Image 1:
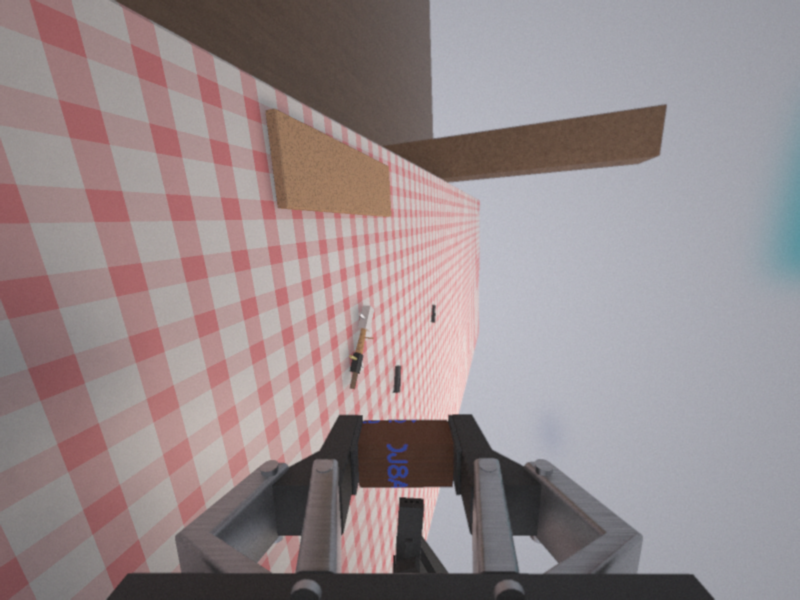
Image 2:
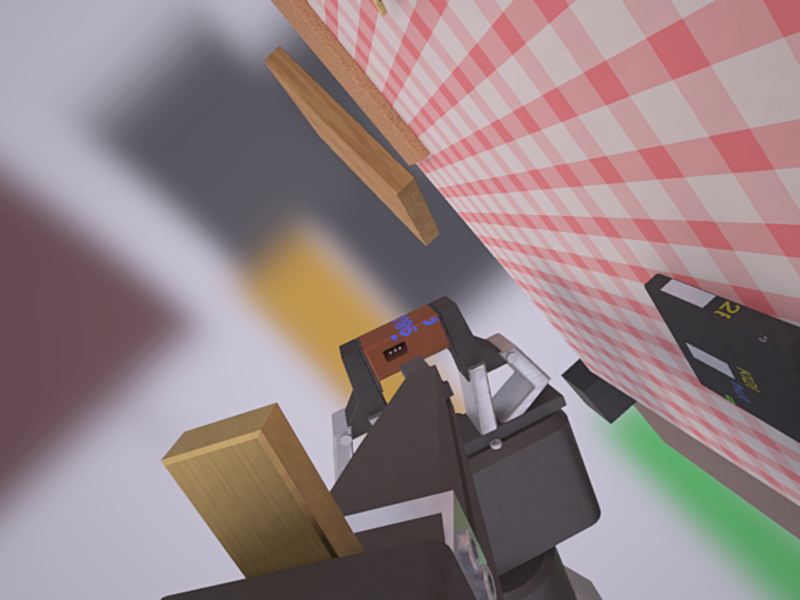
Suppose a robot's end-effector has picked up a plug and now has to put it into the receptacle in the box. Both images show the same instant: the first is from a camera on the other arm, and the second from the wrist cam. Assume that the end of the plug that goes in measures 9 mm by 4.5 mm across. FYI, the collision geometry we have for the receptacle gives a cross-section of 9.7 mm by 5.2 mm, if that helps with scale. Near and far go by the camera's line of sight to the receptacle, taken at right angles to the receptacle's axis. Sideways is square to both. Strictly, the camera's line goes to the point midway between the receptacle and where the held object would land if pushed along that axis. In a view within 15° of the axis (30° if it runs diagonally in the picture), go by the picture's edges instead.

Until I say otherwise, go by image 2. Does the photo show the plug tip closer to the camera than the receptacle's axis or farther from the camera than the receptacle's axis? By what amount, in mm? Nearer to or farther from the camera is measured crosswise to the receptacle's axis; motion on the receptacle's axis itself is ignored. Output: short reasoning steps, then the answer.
Image 2: tip at (411, 365), receptacle at (396, 351)
Image 1: tip at (411, 501), receptacle at (418, 471)
Let g be the gap along the axis, d the offset away from image 2's camera, and s the offset to the right in image 2
s ≈ 2.5 mm
In image 2 it looks 7.2 mm out along the axis: 0.4 g + 0.91 d - 0.02 s = 7.2
In image 1 it looks 9.6 mm out along the axis: 0.78 g + 0.62 d - 0.02 s = 9.6
Solving: g = 9.3 mm, d = 3.9 mm
Answer: 3.9 mm farther
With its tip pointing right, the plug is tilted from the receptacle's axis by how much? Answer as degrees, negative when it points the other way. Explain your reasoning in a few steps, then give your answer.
Tip at (411, 365)
10 mm back along its center line: (419, 375)
If it were straight, that would be at (418, 376)
The difference has a component of 2.1 px right
At about 2.88 px/mm, that's 2.1 / 2.88 = 0.7 mm
Its rear end leans asin(0.7 / 10) = 4° that way, so its tip points left
Answer: -4
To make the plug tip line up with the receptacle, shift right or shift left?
left
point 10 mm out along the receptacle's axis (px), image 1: (419, 495)
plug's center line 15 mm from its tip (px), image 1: (408, 538)
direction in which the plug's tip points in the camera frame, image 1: [0.06, -0.99, -0.16]
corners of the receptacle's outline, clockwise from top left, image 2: (381, 351), (404, 340), (409, 351), (387, 362)
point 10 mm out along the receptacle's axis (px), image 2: (401, 361)
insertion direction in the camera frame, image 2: [-0.21, -0.26, 0.94]
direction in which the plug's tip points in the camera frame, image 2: [-0.28, -0.23, 0.93]
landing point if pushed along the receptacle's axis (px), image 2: (406, 356)
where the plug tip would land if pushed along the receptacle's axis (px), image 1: (411, 478)
